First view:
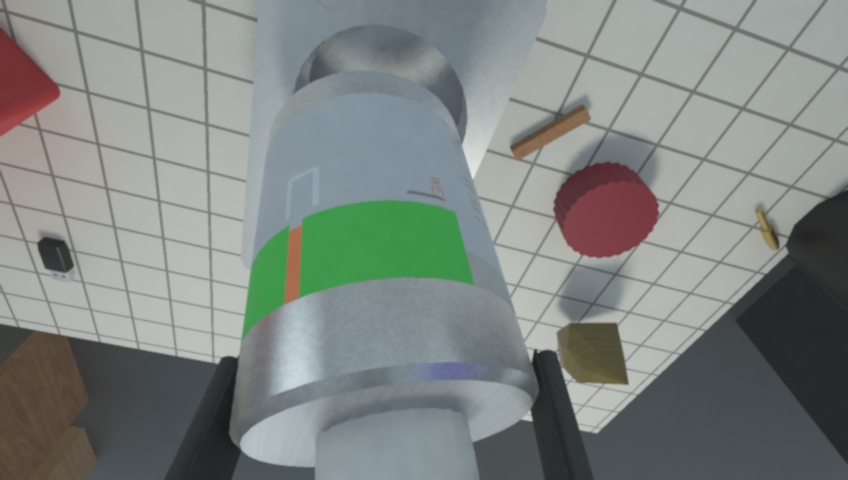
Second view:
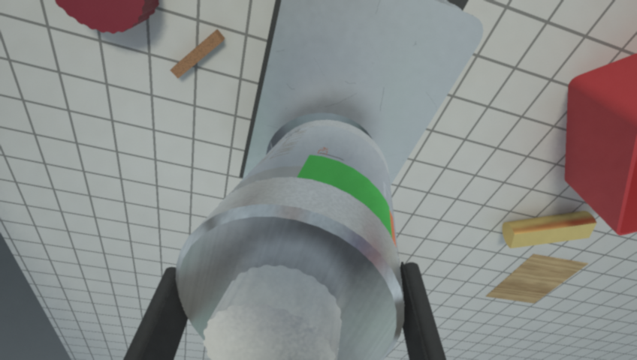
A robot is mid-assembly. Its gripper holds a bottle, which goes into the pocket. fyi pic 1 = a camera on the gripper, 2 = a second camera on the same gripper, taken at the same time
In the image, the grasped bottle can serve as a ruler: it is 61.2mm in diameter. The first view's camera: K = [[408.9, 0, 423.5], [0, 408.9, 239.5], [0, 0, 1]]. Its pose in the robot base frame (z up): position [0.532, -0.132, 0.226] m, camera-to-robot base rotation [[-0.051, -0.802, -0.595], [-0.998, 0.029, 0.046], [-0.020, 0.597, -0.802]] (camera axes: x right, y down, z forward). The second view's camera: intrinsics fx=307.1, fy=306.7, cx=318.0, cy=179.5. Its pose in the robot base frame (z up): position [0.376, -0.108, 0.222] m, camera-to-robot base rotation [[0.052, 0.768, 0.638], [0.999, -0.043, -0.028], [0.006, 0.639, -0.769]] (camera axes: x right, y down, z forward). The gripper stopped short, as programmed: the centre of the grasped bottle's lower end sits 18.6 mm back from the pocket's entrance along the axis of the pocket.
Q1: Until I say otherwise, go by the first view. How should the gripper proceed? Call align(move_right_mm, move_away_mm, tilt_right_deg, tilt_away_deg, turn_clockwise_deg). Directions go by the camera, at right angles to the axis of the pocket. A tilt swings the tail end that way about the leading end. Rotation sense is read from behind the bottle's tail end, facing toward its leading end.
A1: align(1.3, -4.9, -14, -11, 0)
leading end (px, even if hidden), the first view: (366, 154)
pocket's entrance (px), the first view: (380, 121)
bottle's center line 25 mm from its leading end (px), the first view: (371, 209)
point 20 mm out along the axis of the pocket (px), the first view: (373, 144)
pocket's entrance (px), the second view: (321, 163)
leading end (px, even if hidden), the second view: (327, 178)
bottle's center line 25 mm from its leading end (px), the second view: (319, 201)
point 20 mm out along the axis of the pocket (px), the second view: (322, 186)
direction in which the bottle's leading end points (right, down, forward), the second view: [0.16, -0.41, 0.90]
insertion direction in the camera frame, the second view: [-0.01, -0.64, 0.77]
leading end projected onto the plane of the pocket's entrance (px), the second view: (326, 157)
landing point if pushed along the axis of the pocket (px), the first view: (373, 132)
